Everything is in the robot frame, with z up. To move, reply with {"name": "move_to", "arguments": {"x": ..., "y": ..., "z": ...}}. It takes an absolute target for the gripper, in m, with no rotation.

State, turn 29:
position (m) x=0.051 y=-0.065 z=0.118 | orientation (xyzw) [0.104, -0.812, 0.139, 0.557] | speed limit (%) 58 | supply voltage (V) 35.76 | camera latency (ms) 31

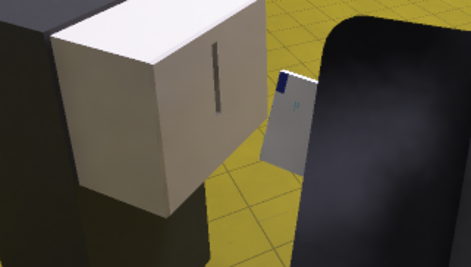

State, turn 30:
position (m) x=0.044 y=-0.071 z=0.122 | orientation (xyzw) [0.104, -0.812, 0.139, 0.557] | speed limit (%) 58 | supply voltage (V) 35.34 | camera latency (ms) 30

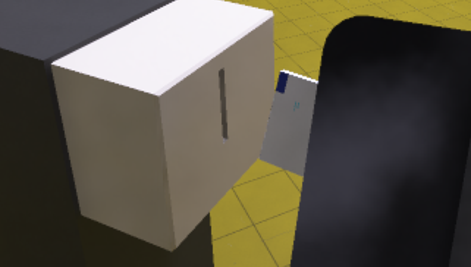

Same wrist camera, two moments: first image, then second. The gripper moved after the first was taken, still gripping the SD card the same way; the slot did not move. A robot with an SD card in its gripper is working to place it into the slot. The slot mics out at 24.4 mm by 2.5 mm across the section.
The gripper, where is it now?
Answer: x=0.044 y=-0.071 z=0.122
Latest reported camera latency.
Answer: 30 ms
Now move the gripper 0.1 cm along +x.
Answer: {"name": "move_to", "arguments": {"x": 0.045, "y": -0.071, "z": 0.122}}
